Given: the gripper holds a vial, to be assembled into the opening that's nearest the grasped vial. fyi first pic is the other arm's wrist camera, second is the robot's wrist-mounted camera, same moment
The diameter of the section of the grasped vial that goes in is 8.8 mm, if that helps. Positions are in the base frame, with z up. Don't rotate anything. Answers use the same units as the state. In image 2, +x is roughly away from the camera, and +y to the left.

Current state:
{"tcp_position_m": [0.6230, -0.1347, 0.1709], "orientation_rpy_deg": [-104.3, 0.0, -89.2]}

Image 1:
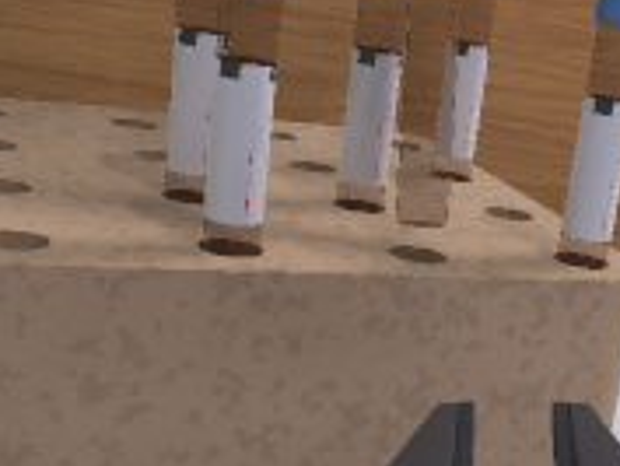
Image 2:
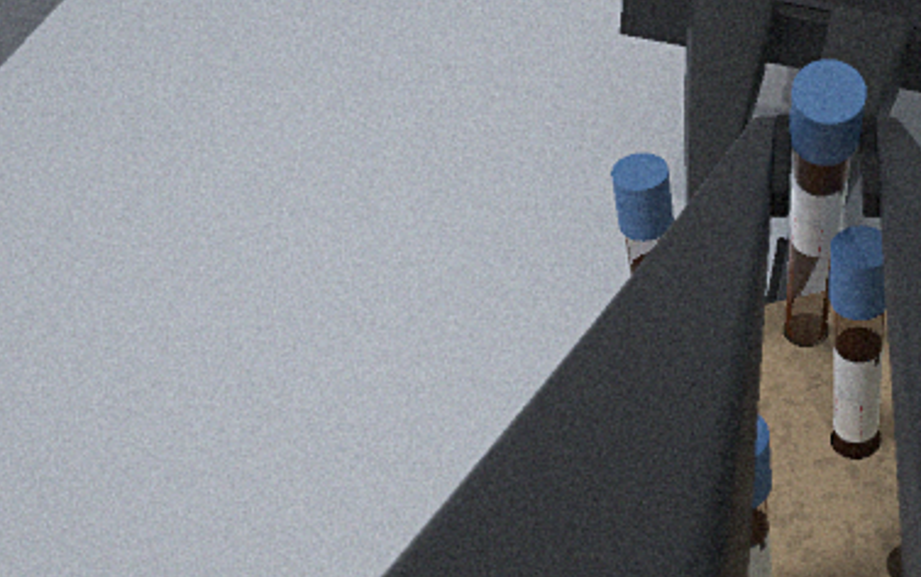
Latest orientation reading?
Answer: [-104.3, 0.0, -89.2]
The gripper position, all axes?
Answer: [0.6230, -0.1347, 0.1709]
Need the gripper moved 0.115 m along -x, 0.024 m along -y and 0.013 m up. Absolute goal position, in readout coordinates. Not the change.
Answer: [0.5080, -0.1587, 0.1839]
